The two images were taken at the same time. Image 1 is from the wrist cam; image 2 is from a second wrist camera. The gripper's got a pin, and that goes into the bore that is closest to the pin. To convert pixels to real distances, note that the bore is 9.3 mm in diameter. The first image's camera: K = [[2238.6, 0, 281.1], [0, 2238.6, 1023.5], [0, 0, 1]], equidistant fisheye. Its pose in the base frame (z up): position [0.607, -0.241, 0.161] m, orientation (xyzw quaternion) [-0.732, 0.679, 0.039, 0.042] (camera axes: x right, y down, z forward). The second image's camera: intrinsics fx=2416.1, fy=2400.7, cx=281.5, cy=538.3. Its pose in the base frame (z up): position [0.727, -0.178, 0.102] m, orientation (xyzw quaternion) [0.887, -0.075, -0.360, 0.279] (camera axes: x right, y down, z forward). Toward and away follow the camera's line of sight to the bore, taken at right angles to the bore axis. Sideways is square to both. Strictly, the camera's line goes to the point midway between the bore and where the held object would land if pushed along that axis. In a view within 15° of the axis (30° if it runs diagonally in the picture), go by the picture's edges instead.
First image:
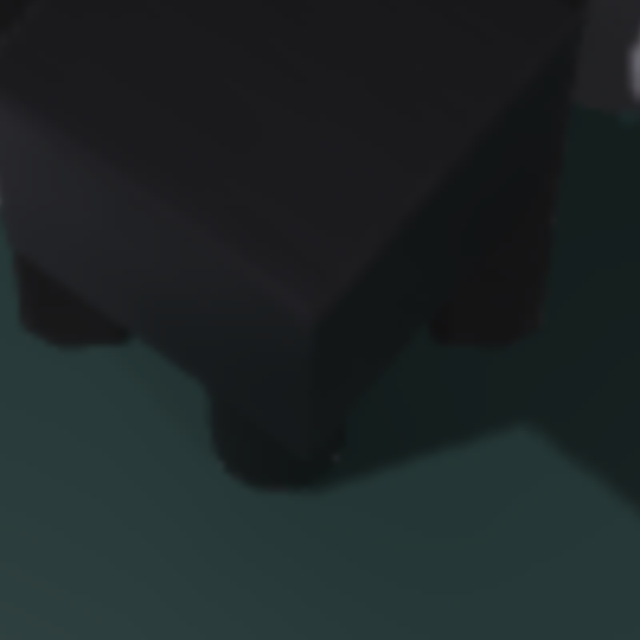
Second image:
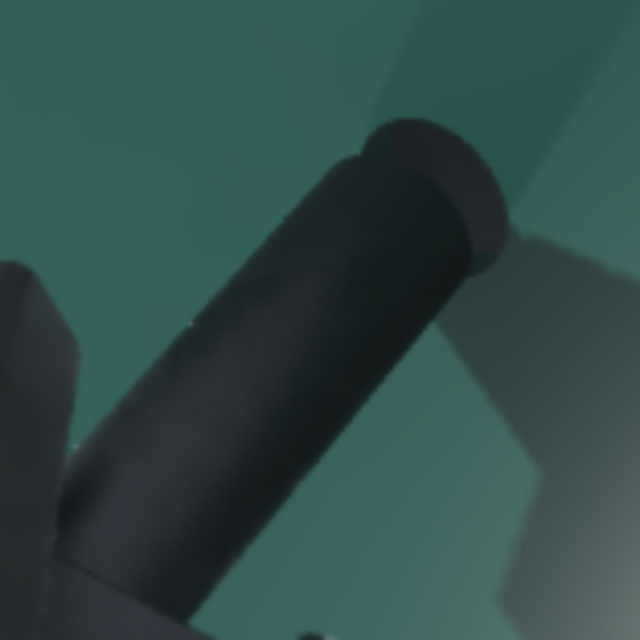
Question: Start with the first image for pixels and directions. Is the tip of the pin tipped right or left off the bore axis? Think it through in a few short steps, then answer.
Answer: Tip at [277, 429]
50 mm back along its center line: [275, 81]
If it were straight, that would be at [150, 140]
The difference has a component of 138.9 px right
At about 21.92 px/mm, that's 138.9 / 21.92 = 6.3 mm
Its back end leans asin(6.3 / 50) = 7° that way, so its tip points left
Answer: Left
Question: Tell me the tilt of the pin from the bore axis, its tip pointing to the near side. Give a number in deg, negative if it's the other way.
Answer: +1
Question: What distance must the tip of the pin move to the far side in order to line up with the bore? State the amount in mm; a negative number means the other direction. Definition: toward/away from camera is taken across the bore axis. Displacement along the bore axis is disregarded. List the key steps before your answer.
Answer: The first image: tip at [277, 429], bore at [278, 426]
The second image: tip at [400, 221], bore at [432, 199]
Let g be the gap along the axis, d the offset away from the first image's camera, and s the offset to the right in the first image
s ≈ -0.2 mm
In the first image it looks -0.2 mm out along the axis: 0.29 g + 0.96 d = -0.2
In the second image it looks 2.0 mm out along the axis: 0.72 g - 0.69 d + 0.02 s = 2.0
Solving: g = 2.0 mm, d = -0.8 mm
Answer: +0.8
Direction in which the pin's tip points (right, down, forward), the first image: [0.00, 0.07, 1.00]
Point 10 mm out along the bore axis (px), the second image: [318, 293]
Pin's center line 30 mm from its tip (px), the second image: [74, 602]
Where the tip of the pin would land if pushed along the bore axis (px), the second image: [422, 203]
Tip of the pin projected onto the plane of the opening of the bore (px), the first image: [280, 437]
